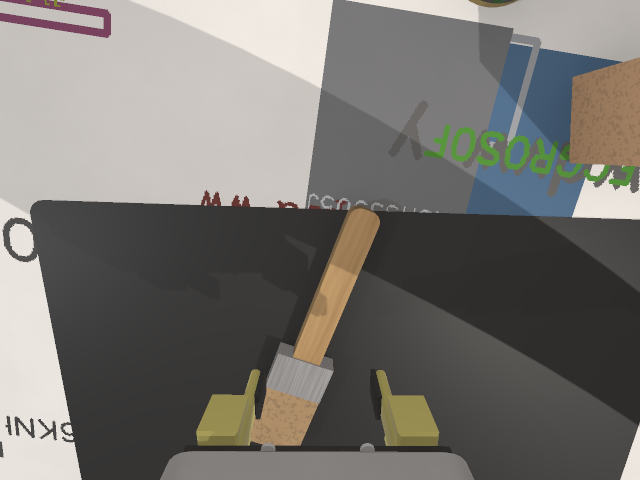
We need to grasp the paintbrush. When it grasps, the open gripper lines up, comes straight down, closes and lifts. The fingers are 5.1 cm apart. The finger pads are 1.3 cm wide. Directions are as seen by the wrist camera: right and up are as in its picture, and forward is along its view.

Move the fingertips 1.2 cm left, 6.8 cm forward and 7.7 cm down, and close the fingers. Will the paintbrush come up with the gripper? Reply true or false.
false
